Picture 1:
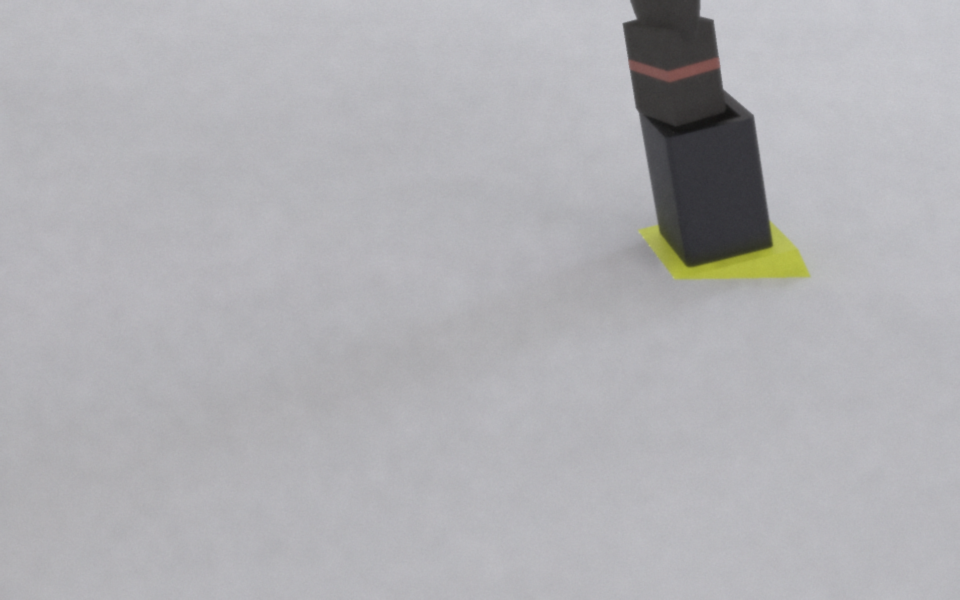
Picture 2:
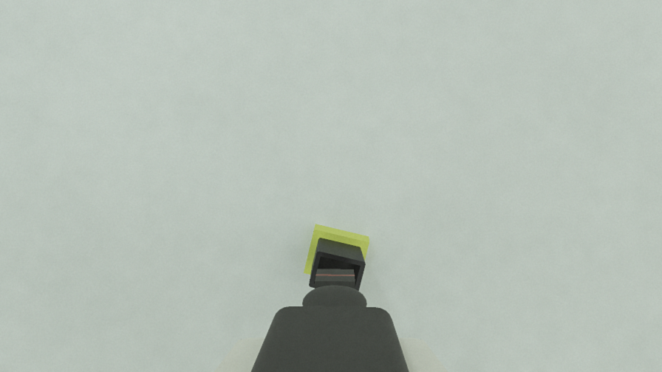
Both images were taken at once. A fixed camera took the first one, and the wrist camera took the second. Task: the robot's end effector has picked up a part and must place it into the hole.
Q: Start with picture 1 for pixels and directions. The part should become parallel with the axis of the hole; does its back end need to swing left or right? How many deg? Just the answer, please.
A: 0.8° left
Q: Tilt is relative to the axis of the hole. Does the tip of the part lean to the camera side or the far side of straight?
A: It leans to the camera side, by 2.0°.
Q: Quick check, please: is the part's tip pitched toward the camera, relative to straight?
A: Yes
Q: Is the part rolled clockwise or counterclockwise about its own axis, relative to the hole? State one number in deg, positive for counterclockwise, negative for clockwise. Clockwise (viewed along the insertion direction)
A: 13.5
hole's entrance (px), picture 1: (694, 112)
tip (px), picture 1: (680, 112)
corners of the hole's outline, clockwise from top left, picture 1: (649, 107), (713, 92), (741, 116), (674, 133)
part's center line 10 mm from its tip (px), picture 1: (669, 36)
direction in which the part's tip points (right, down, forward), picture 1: [0.18, 0.92, 0.34]
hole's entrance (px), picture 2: (337, 274)
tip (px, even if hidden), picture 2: (335, 280)
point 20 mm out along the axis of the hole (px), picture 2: (338, 300)
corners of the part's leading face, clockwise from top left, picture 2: (318, 269), (352, 269), (352, 291), (318, 291)
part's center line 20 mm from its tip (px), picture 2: (334, 305)
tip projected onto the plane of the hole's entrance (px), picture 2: (335, 279)
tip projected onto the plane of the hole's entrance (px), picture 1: (681, 115)
